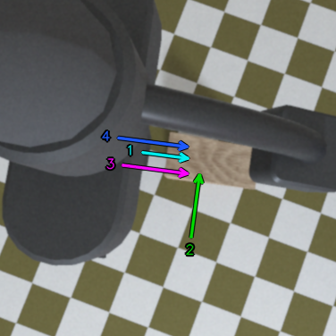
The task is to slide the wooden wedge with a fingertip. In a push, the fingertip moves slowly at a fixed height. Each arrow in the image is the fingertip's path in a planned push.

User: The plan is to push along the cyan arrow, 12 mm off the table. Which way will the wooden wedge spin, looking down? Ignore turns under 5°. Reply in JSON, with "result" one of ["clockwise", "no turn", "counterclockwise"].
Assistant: {"result": "no turn"}
